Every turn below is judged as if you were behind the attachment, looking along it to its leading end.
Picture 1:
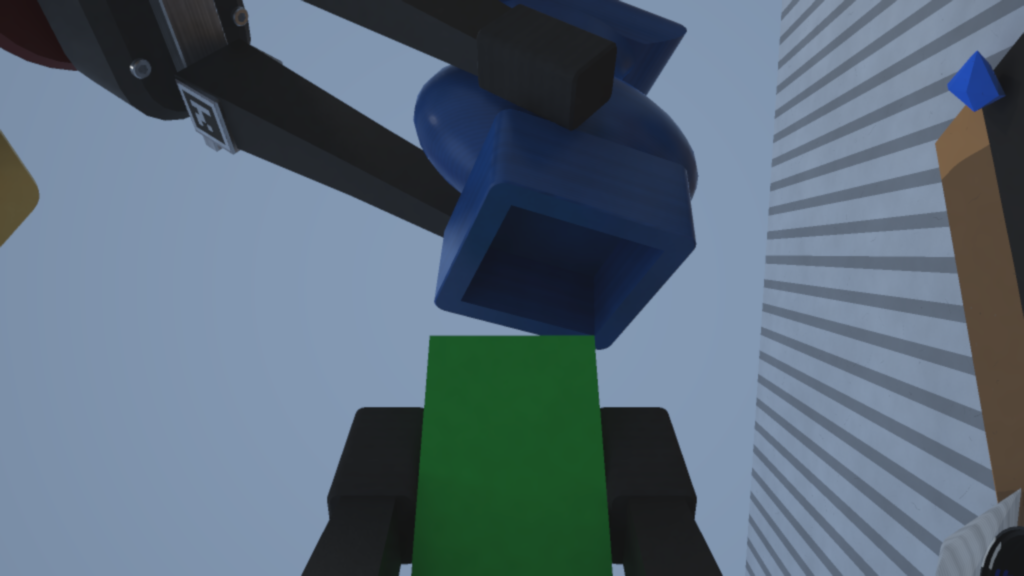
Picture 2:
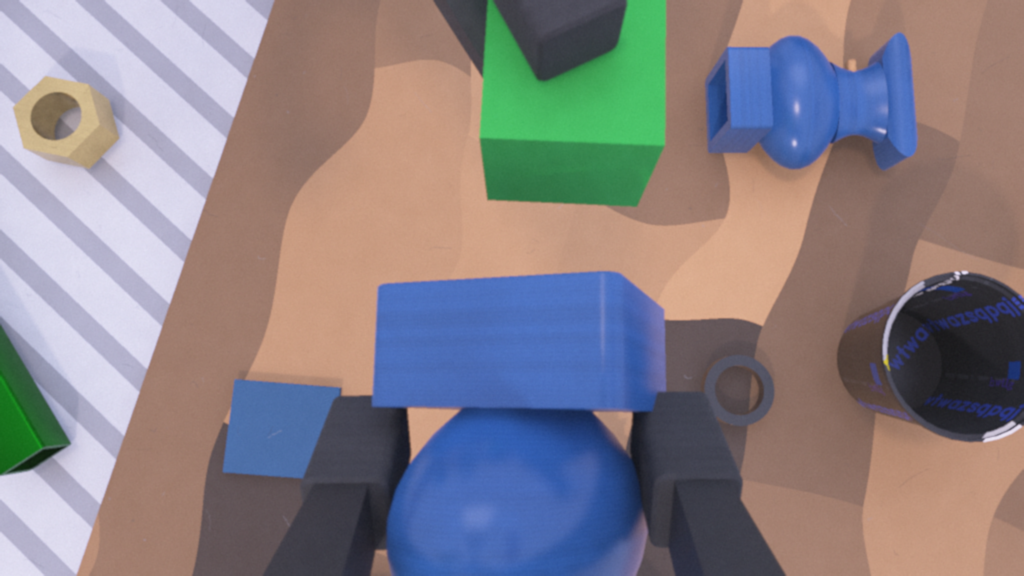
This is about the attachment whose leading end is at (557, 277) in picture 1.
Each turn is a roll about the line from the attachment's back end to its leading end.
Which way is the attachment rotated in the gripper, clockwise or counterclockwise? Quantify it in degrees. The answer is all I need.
counterclockwise, 20 deg
